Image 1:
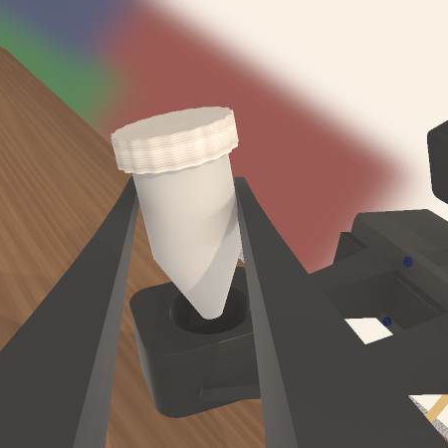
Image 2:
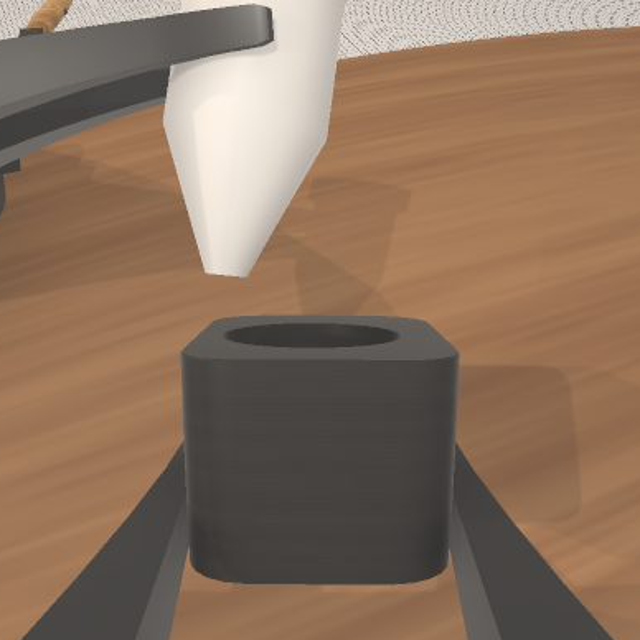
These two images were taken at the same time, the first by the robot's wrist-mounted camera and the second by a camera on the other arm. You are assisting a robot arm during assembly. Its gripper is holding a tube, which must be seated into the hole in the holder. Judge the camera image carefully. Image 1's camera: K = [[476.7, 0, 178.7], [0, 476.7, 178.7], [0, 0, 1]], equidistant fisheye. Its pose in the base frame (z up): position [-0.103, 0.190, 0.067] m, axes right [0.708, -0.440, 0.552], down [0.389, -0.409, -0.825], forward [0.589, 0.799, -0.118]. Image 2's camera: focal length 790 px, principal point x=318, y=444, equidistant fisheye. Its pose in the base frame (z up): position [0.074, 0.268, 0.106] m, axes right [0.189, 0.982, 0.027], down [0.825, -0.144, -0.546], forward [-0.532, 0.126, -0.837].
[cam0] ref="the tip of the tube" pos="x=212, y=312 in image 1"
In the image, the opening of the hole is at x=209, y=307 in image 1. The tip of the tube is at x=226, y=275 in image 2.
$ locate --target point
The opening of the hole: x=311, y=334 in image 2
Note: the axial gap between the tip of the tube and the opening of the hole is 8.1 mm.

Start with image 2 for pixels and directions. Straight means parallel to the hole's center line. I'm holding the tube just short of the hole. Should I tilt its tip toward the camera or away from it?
Away from the camera.
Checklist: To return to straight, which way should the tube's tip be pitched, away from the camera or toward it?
The tip should be pitched 4° away from the camera.
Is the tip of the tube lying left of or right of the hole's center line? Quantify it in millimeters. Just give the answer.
Left, 12 mm
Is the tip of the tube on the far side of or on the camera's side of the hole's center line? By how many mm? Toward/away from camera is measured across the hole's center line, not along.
Far side, 4 mm
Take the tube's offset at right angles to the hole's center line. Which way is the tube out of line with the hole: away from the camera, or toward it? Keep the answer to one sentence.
It is out of line away from the camera.
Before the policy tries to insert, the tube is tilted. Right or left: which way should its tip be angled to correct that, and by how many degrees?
Right, 7 degrees
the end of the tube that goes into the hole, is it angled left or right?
left
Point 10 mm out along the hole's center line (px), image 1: x=207, y=281
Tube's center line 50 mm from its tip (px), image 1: x=174, y=137
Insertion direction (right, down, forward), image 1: [0.09, 0.92, 0.38]
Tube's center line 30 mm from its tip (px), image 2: x=252, y=74
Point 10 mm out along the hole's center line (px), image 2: x=311, y=262
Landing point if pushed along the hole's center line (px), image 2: x=226, y=331
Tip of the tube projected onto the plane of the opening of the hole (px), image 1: x=213, y=334
